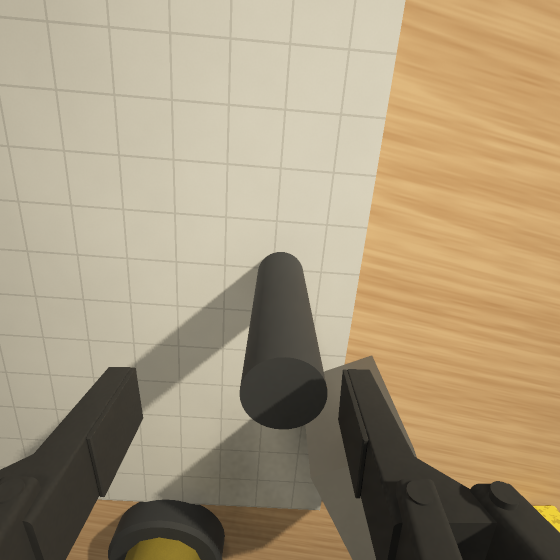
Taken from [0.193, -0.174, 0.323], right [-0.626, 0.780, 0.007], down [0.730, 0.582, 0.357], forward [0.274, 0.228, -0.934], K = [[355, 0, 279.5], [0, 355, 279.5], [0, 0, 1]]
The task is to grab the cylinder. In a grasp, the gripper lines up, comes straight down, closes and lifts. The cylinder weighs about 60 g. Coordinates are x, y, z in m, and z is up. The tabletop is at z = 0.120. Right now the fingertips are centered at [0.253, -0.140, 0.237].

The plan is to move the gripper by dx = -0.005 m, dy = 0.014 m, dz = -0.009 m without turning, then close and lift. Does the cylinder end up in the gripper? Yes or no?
Yes
